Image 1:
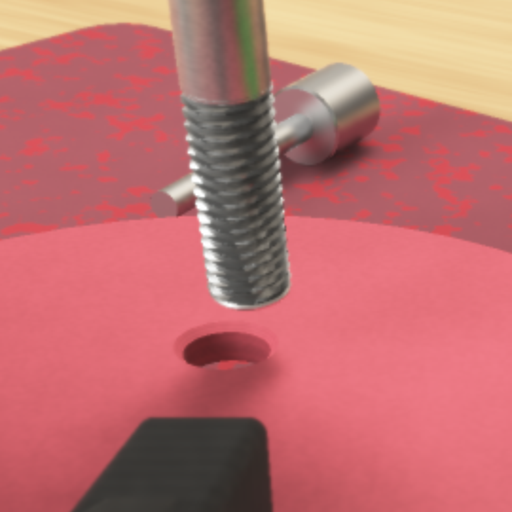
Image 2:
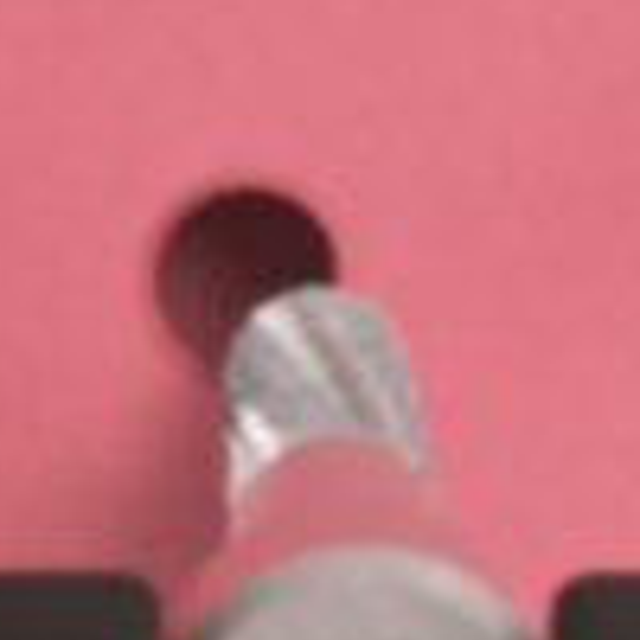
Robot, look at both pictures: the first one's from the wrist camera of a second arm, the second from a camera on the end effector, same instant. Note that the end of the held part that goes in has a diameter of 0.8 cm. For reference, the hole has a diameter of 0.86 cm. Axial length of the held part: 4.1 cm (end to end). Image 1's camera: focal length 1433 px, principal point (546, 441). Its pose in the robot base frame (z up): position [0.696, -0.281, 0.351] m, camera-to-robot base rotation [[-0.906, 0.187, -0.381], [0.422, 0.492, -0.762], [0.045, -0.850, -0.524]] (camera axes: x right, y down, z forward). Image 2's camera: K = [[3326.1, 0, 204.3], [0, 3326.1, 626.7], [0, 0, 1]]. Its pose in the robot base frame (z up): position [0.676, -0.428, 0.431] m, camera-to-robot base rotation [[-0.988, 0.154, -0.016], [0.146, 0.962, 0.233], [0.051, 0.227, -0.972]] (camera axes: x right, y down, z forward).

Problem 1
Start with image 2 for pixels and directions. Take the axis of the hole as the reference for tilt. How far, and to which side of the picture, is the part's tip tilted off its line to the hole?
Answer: 2.9° to the right
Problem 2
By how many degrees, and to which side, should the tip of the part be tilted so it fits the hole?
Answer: 2.9° to the left
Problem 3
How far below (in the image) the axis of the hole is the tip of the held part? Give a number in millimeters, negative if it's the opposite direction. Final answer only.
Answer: 3.0
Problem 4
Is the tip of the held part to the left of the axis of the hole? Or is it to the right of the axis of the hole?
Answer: right
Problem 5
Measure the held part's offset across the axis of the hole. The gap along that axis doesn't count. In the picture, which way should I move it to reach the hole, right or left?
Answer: left
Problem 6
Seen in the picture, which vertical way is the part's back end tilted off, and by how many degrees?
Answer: Down, 7.3°
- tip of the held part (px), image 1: (250, 289)
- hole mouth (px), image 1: (226, 344)
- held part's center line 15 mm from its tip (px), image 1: (233, 147)
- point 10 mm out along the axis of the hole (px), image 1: (218, 251)
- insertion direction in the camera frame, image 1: [-0.04, 0.85, 0.52]
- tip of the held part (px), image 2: (317, 374)
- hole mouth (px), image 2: (249, 284)
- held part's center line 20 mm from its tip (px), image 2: (334, 523)
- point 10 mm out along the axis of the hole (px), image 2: (265, 314)
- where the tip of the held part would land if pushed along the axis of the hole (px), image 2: (304, 349)
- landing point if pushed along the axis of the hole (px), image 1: (255, 356)
